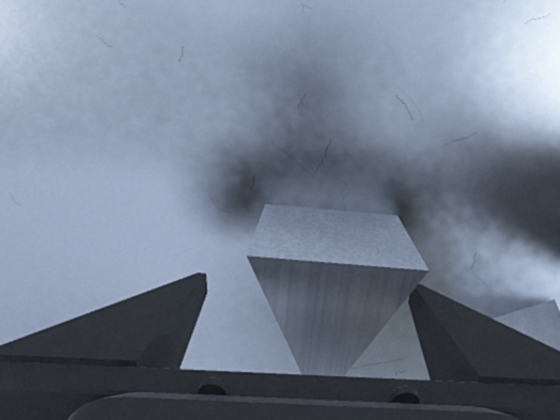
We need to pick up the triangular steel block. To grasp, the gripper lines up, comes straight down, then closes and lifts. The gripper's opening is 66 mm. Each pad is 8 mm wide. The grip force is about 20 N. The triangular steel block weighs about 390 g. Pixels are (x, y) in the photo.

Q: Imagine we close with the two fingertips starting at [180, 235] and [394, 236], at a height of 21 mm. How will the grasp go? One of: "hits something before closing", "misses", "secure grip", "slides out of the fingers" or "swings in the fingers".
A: hits something before closing
